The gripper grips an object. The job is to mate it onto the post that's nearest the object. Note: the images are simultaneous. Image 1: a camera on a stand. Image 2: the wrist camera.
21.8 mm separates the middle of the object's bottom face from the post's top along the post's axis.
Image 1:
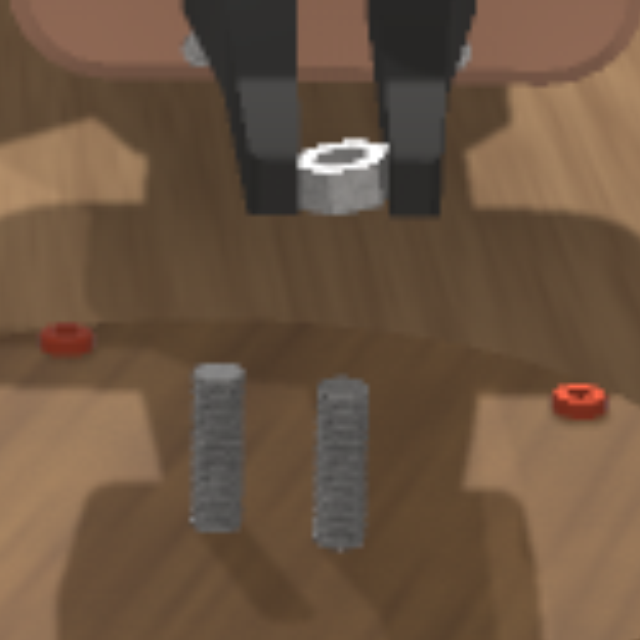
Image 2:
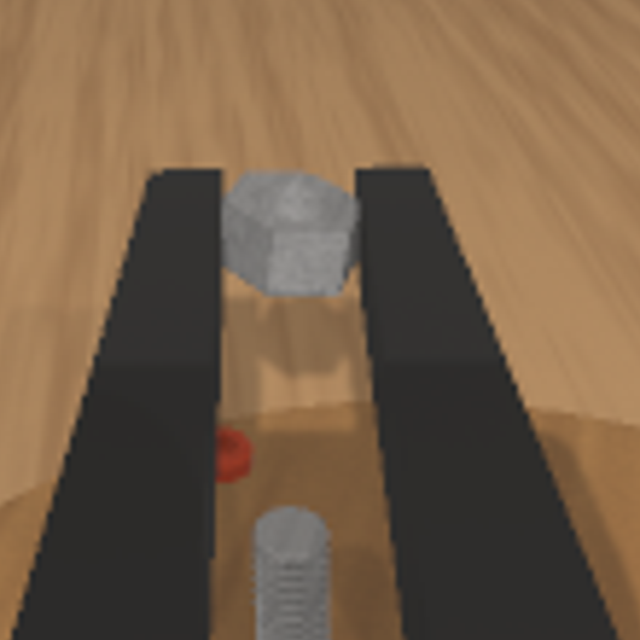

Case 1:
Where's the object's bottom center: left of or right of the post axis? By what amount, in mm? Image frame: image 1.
0.0 mm
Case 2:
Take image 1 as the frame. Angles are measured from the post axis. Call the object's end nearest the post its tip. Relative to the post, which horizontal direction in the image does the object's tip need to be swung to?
Left
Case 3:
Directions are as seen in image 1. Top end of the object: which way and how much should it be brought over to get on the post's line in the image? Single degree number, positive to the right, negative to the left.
9°
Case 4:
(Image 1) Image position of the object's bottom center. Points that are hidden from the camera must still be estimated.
(347,200)
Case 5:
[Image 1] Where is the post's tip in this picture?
(342,385)
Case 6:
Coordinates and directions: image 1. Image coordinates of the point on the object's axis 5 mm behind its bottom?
(341,157)
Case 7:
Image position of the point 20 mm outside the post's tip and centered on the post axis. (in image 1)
(346,215)
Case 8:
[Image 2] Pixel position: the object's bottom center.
(286,264)
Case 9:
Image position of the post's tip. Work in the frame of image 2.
(290,530)
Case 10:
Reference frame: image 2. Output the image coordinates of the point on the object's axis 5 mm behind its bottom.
(295,202)
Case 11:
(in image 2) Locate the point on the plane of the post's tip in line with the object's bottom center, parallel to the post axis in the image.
(290,530)
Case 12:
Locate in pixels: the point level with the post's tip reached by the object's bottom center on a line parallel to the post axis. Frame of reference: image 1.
(342,385)
